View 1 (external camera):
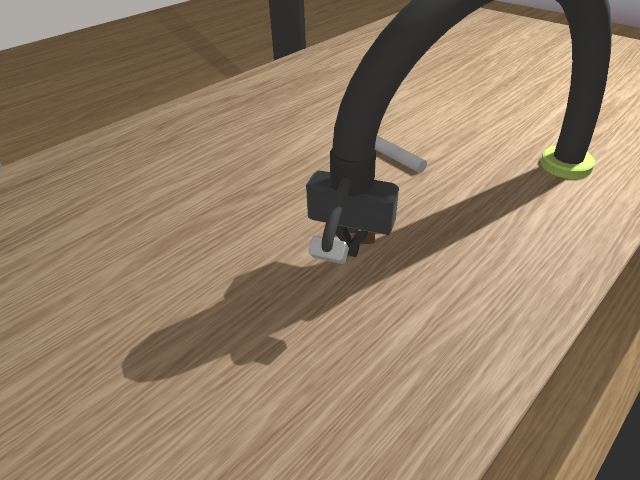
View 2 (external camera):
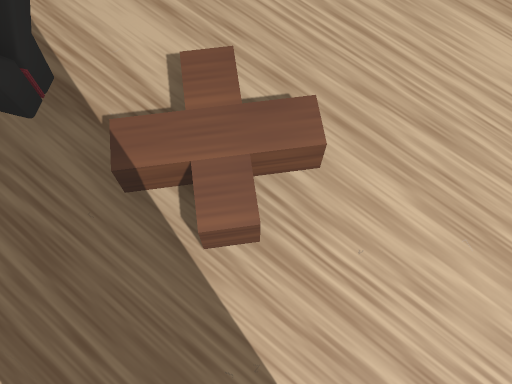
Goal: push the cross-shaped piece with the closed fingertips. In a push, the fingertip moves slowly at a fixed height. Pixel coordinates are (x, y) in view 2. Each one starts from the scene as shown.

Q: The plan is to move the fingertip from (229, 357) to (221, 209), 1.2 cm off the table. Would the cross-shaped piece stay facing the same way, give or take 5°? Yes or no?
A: Yes

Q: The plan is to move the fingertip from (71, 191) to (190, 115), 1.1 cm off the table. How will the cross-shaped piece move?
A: It slides, and turns clockwise by about 35° (seen from above).

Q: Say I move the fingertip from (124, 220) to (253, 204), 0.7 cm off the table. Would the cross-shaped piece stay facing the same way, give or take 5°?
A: No

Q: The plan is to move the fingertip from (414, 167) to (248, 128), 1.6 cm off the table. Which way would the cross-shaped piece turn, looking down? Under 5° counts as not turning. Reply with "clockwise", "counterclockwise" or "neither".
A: counterclockwise

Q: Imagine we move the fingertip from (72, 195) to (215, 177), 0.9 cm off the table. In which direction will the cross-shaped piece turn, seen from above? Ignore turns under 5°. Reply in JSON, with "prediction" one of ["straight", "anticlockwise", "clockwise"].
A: {"prediction": "anticlockwise"}

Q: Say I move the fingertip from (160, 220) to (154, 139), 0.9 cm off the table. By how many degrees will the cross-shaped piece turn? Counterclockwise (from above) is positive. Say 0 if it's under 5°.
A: -33
